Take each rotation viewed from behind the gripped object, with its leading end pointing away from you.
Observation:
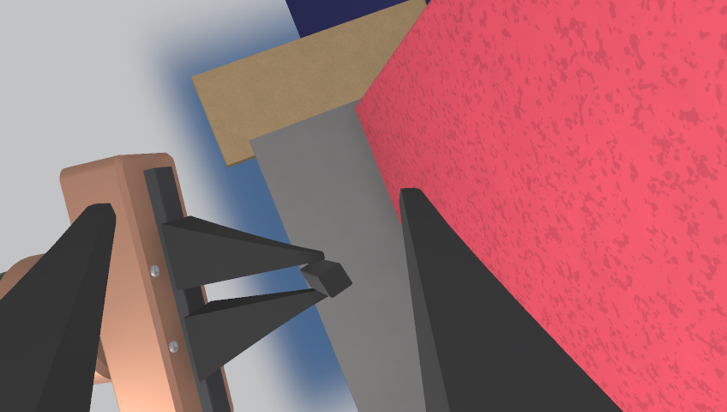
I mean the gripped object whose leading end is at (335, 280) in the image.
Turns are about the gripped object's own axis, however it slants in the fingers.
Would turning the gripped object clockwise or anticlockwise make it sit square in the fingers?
anticlockwise
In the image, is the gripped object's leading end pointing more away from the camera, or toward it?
toward
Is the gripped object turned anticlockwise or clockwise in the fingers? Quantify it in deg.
clockwise, 20 degrees
